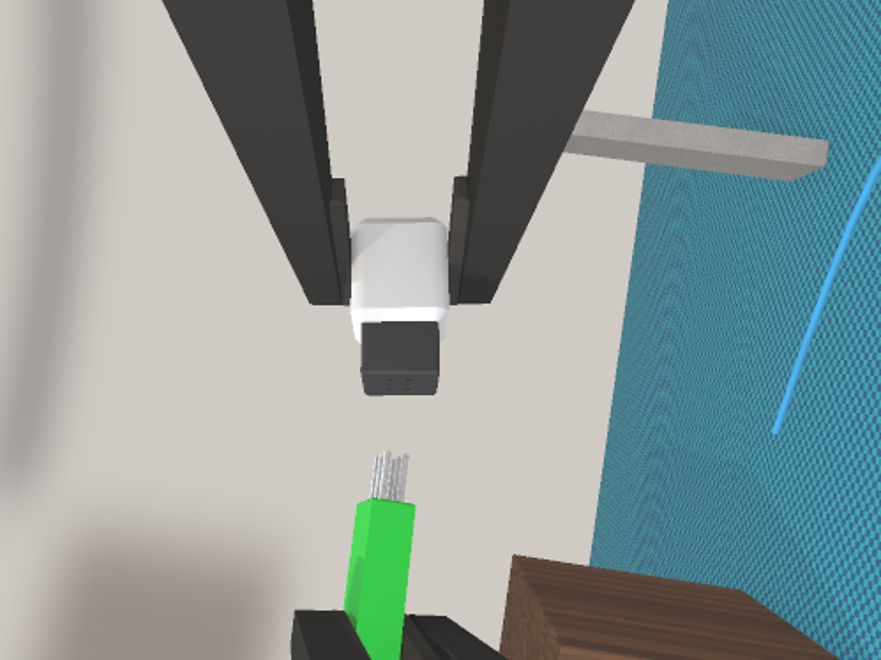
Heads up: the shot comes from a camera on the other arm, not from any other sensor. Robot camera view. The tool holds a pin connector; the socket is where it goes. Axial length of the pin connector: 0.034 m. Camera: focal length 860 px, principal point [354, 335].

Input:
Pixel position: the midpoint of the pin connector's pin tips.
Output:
[391, 455]
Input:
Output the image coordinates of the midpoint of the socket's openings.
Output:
[400, 385]
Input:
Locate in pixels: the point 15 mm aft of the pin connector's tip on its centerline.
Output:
[378, 565]
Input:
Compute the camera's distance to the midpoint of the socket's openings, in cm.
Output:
12.8 cm
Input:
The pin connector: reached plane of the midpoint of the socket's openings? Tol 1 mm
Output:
No
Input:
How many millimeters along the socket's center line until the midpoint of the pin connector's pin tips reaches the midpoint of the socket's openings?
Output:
11.1 mm
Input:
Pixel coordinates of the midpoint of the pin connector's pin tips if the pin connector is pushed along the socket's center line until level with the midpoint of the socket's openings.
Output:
[391, 378]
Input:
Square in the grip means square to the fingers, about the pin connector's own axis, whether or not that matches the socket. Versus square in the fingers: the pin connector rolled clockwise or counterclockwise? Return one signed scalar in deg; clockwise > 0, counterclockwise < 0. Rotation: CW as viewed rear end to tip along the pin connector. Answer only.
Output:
0
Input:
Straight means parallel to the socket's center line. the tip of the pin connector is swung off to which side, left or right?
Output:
right
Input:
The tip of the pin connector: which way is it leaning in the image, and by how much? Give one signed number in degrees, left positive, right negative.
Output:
-7°
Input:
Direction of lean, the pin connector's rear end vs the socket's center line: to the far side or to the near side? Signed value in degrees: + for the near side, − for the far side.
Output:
+1
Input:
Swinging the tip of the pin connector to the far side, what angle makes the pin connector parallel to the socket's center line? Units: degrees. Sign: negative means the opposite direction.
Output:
-1
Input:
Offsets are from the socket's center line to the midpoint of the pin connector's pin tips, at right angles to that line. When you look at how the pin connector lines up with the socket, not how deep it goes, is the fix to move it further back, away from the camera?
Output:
Yes
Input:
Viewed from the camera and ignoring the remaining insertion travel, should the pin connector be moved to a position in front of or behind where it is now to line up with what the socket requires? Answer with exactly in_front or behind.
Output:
behind
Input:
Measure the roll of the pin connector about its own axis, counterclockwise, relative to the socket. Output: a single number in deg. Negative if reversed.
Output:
-17
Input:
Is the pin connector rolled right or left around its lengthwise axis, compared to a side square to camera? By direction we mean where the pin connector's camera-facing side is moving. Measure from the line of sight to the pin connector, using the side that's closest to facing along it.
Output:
Right
